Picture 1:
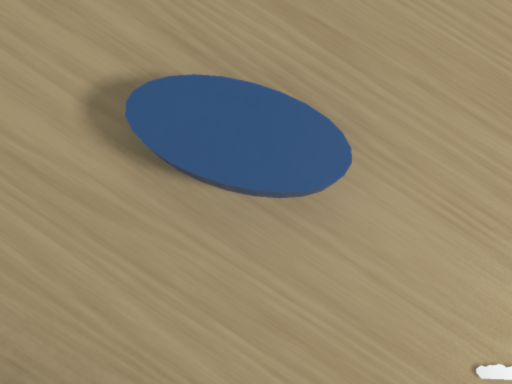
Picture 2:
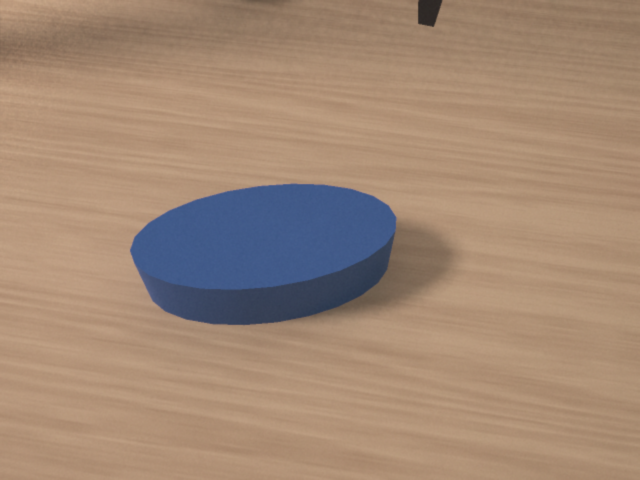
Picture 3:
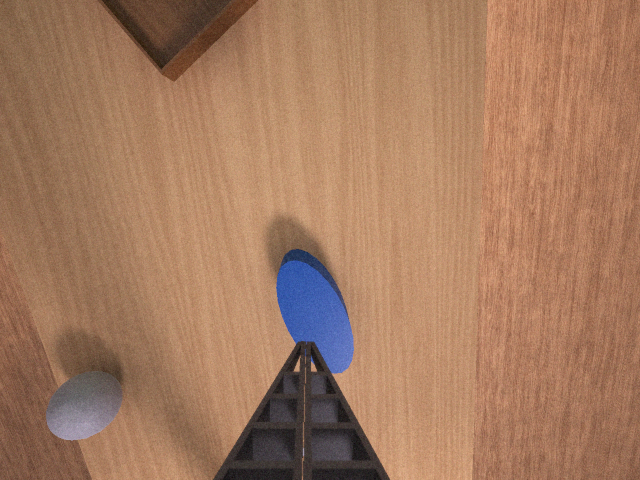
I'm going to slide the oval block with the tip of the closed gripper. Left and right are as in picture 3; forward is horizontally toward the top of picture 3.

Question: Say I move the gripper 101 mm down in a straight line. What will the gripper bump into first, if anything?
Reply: Nothing
